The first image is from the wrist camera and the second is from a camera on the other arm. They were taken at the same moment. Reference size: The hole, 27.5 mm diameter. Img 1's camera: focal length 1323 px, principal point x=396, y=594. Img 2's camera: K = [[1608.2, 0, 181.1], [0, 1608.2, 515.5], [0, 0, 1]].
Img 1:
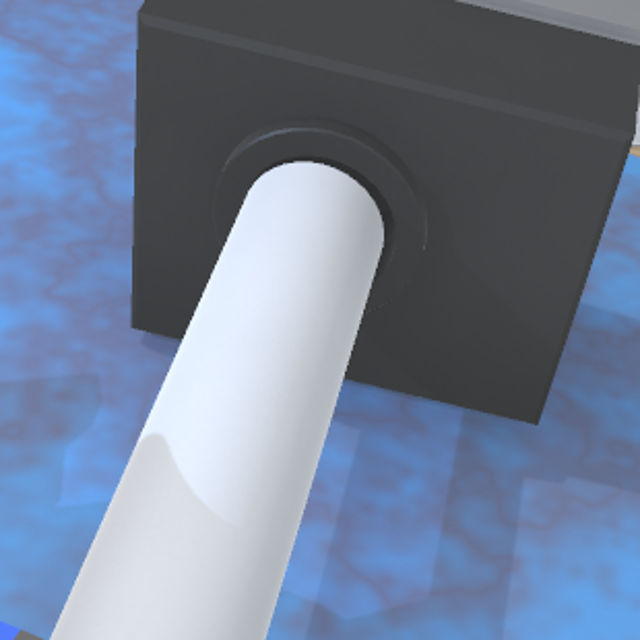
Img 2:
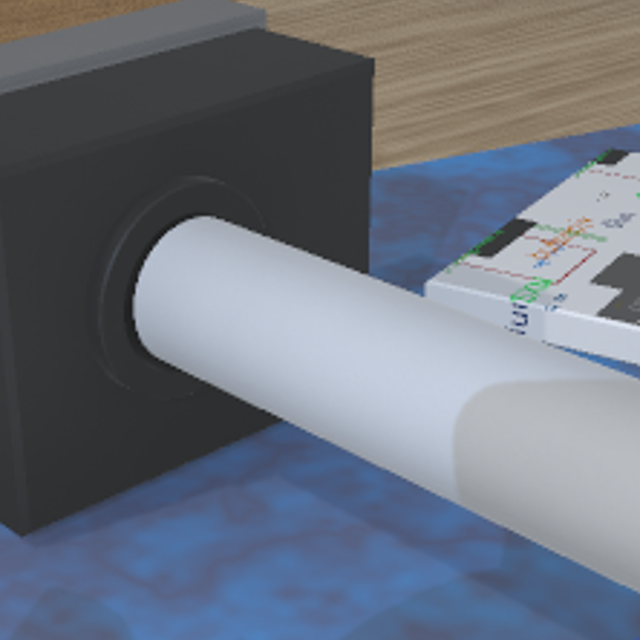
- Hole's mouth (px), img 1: x=317, y=229
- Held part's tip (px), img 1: x=313, y=228
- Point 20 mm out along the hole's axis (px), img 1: x=293, y=297
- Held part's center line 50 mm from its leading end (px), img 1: x=244, y=414
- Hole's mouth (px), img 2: x=189, y=293
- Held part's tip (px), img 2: x=192, y=290
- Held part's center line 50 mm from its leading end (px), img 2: x=420, y=389
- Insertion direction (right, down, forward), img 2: [-0.64, -0.38, 0.66]
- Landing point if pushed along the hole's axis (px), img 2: x=186, y=288
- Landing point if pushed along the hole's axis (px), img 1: x=314, y=223
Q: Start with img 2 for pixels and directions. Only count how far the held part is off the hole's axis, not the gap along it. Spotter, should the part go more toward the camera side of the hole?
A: No
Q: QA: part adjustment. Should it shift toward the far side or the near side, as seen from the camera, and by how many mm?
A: Far side, 1.1 mm
